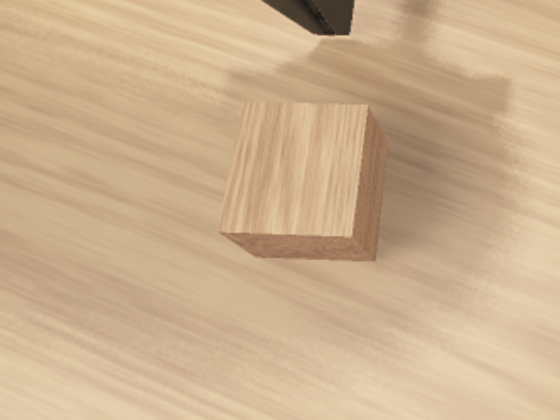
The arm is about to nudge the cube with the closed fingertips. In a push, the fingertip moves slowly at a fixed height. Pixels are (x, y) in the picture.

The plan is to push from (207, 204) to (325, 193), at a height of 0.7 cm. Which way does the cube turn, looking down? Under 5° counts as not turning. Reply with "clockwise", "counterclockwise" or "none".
none
